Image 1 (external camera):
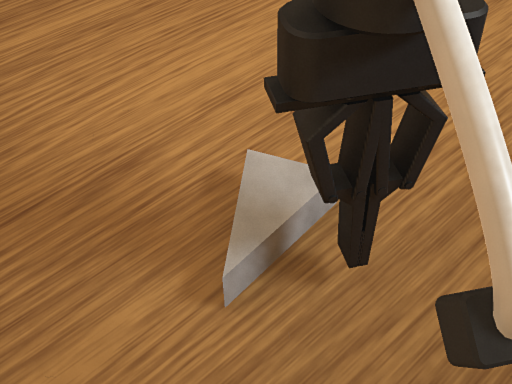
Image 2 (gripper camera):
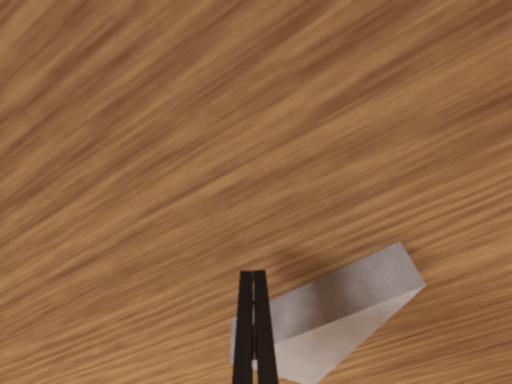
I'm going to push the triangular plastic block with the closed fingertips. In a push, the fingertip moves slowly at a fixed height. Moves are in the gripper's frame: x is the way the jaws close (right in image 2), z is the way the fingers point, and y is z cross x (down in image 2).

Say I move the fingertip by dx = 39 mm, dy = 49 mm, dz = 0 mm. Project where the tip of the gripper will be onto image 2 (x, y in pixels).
(320, 335)

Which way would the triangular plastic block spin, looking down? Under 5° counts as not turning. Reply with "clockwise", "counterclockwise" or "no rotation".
clockwise
